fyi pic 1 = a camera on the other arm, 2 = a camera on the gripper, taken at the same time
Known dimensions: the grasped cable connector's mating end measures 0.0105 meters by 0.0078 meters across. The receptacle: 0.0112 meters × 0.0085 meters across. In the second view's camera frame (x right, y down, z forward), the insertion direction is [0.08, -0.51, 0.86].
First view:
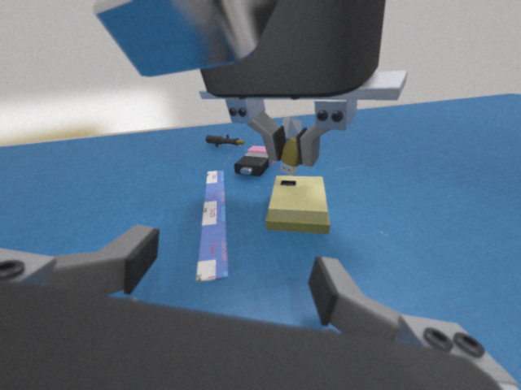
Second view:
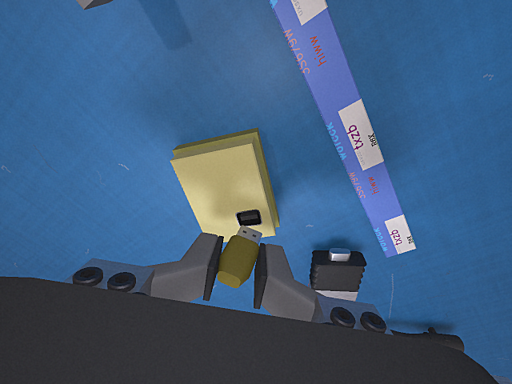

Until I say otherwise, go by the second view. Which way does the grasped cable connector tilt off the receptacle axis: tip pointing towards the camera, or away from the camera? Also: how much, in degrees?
Towards, 2 degrees

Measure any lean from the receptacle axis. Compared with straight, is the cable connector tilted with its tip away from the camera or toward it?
It's tilted with its tip toward the camera.

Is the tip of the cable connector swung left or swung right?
It's swung right.

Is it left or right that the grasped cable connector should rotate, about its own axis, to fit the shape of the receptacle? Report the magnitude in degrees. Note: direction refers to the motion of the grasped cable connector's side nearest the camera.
Left, 28 degrees

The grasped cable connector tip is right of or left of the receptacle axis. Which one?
Right

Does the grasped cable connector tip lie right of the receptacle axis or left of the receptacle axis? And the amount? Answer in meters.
Right, 0.002 m

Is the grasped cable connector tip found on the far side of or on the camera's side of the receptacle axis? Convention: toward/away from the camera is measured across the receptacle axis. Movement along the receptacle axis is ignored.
Far side

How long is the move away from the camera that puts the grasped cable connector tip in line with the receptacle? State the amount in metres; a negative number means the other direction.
-0.003
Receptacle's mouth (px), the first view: (288,183)
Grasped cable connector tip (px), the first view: (287,171)
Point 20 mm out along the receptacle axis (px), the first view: (288,158)
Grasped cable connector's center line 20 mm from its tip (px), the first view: (294,147)
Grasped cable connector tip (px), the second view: (250,234)
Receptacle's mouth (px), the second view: (248,218)
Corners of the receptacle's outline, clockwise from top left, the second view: (235,213), (258,209), (261,223), (240,226)
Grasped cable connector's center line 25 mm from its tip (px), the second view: (229,277)
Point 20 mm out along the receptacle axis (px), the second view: (243,248)
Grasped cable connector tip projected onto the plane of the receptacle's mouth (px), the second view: (251,223)
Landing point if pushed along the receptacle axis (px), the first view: (287,181)

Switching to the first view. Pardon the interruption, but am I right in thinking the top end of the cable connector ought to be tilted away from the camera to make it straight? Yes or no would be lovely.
Yes

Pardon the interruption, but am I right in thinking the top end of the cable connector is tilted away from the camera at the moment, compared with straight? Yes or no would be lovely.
No
